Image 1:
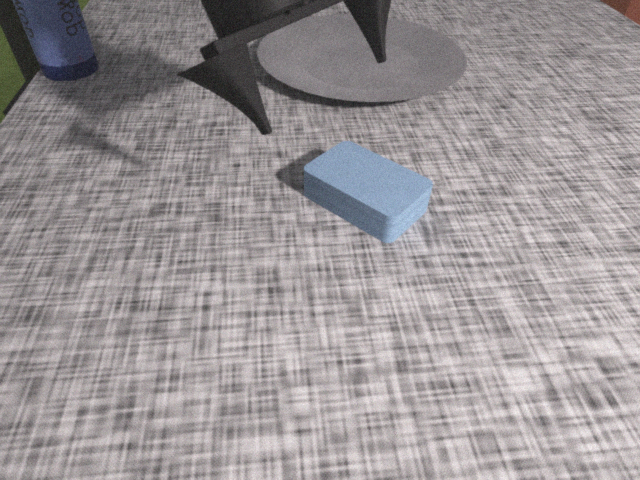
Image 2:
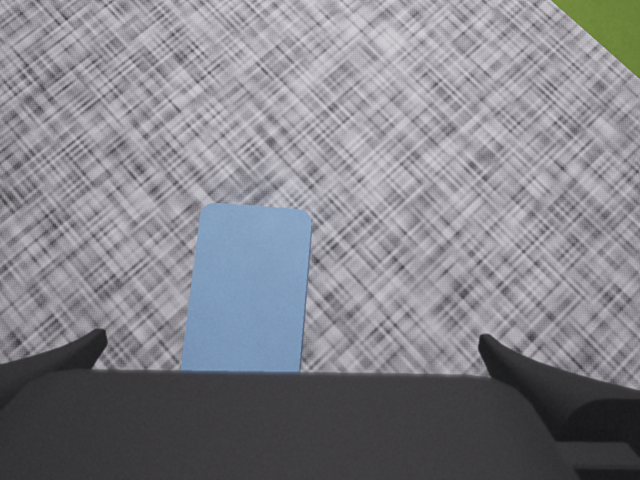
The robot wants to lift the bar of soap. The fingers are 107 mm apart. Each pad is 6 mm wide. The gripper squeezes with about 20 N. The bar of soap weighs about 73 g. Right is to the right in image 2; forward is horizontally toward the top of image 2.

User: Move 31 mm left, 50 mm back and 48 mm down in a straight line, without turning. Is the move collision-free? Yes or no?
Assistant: Yes
